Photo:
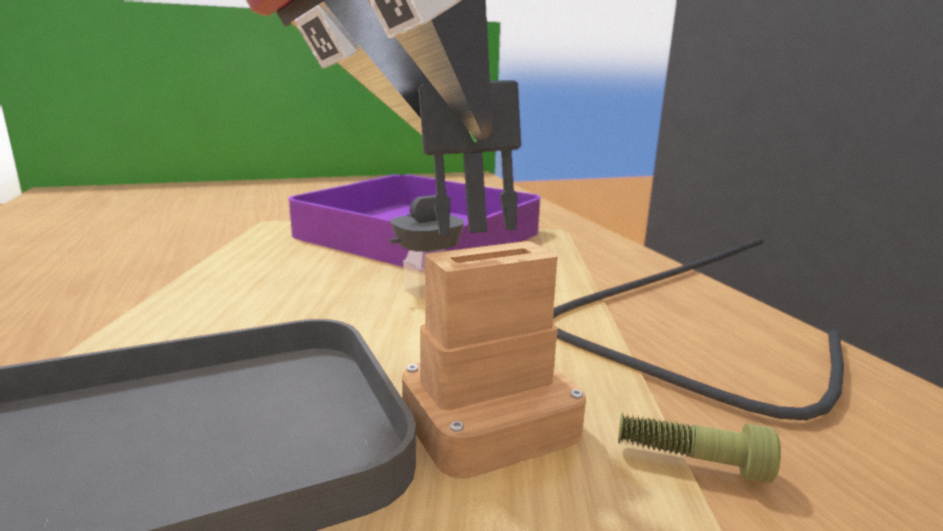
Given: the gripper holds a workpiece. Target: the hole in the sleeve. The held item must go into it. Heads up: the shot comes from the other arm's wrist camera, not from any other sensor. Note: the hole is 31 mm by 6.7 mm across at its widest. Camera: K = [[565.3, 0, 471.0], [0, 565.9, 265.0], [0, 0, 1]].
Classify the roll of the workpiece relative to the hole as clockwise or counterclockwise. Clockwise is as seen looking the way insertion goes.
Clockwise
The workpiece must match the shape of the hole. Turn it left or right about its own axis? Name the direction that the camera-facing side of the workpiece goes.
Right
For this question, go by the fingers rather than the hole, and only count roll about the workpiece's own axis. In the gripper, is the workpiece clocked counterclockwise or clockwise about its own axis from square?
Clockwise
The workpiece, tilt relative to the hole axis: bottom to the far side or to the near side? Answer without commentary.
Near side
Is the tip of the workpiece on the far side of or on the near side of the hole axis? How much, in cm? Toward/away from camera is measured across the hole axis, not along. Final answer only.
0.31 cm to the near side
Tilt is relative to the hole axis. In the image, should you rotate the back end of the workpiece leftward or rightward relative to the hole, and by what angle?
Rightward, 6°
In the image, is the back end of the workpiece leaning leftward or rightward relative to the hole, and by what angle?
Leftward, 6°
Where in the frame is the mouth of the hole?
(491, 255)
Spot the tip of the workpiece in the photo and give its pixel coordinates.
(477, 232)
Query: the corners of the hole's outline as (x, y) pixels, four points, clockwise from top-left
(448, 257), (523, 247), (533, 253), (456, 263)
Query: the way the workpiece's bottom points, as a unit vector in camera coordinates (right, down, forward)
[0.07, 0.99, 0.14]
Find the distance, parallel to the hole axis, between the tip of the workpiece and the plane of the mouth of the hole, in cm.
0.93 cm
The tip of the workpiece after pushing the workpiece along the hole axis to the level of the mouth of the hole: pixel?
(477, 257)
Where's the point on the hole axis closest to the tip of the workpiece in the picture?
(492, 230)
